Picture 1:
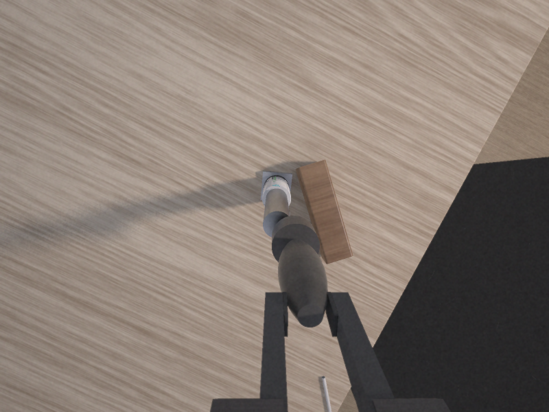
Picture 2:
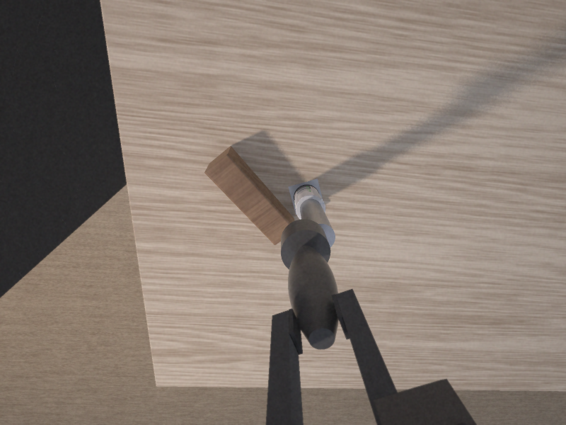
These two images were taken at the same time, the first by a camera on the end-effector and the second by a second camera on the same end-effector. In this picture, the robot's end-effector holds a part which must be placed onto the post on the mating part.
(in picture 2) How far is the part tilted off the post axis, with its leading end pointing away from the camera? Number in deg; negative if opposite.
-3
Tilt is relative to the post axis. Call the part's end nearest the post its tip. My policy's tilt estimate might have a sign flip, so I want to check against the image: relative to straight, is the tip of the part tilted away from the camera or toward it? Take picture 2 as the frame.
The tip is tilted toward the camera.
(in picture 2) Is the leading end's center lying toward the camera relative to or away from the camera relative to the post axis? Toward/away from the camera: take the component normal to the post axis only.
Toward
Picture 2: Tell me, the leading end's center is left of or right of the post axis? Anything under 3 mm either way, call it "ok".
Left
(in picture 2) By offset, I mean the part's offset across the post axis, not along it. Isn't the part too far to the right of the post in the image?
No
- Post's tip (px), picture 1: (277, 225)
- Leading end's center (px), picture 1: (293, 236)
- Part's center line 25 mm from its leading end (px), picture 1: (296, 252)
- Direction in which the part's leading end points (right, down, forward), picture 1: [-0.01, -0.23, 0.97]
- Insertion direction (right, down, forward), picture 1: [0.00, -0.28, 0.96]
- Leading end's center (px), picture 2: (303, 240)
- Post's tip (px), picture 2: (320, 237)
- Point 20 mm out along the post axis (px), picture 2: (324, 250)
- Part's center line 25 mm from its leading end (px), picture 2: (306, 259)
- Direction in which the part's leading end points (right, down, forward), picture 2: [-0.01, -0.32, 0.95]
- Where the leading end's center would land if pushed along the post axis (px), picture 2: (302, 236)
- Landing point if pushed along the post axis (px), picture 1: (292, 232)
